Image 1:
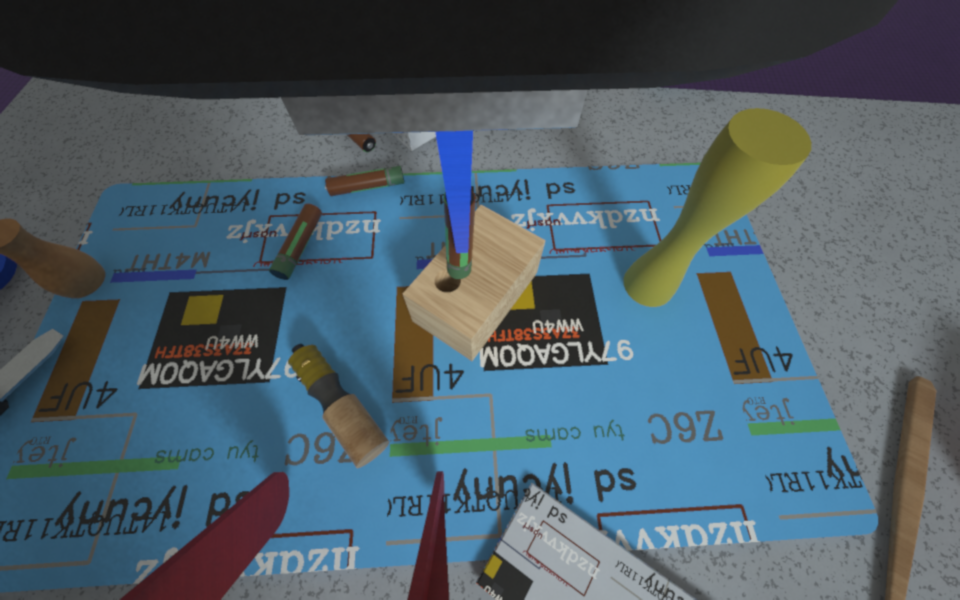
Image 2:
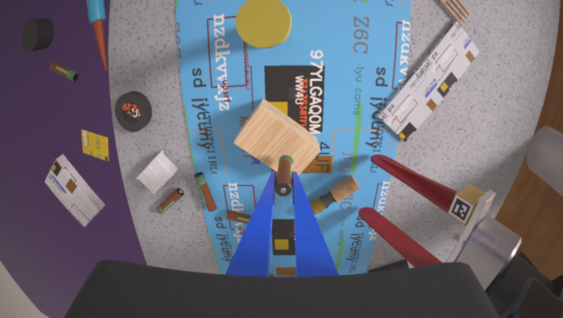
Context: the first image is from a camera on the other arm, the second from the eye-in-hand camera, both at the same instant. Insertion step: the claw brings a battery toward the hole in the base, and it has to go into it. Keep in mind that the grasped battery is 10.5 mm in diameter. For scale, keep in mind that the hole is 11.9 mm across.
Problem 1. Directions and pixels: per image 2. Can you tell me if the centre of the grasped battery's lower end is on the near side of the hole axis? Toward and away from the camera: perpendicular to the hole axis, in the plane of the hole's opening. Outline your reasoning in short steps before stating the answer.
Image 2: leading end at (285, 160), hole at (285, 161)
Image 1: leading end at (459, 269), hole at (447, 280)
Let g be the gap along the axis, d the offset away from image 2's camera, and s the offset to the right in image 2
s ≈ -0.2 mm
In image 2 it looks -0.5 mm out along the axis: 0.45 g + 0.89 d = -0.5
In image 1 it looks 5.4 mm across the axis (right is positive): -0.99 d - 0.12 s = 5.4
Solving: g = 9.6 mm, d = -5.4 mm
Final answer: Yes

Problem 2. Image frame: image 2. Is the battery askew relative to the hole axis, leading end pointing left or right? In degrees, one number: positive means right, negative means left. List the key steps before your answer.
Leading end at (285, 160)
30 mm back along its center line: (284, 179)
If it were straight, that would be at (285, 181)
The difference has a component of 1.1 px left
At about 1.49 px/mm, that's 1.1 / 1.49 = 0.7 mm
Its tail end leans asin(0.7 / 30) = 1° that way, so its leading end points right
Final answer: 1

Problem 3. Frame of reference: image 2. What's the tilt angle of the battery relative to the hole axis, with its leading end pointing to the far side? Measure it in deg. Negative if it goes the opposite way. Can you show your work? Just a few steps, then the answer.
If it were straight, the battery would be seen about 27° from end-on
It's seen about 24° from end-on
Its tail end leans 27 - 24 = 3° to the near side, so its leading end points to the far side
Final answer: 3

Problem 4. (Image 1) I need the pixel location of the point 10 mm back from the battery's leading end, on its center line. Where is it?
(459, 255)

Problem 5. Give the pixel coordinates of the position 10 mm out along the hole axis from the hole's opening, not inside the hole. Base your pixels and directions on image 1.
(446, 269)

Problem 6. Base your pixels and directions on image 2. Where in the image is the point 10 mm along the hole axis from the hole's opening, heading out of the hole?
(285, 167)

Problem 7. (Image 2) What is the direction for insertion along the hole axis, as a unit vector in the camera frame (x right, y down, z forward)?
[0.00, -0.45, 0.89]

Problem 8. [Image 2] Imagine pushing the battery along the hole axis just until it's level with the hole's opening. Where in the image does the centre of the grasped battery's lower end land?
(285, 155)

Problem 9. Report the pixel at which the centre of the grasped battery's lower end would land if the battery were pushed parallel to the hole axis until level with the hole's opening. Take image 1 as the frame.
(459, 280)

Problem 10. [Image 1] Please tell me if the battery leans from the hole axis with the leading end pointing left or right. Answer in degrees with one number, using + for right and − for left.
-3
